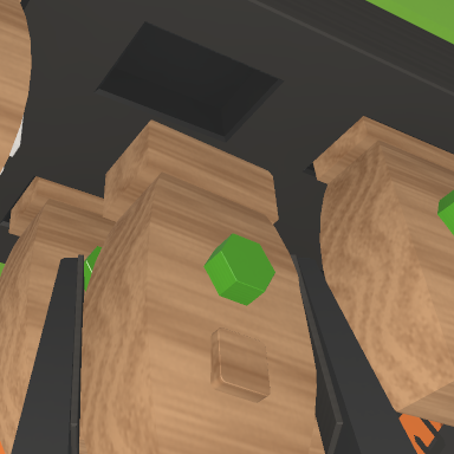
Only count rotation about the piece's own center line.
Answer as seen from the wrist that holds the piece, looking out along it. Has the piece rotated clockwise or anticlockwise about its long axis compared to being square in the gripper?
Clockwise

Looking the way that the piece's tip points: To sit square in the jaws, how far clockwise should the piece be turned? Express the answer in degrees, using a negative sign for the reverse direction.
-28.1

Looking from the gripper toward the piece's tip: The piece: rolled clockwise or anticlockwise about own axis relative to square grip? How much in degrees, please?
28.1° clockwise
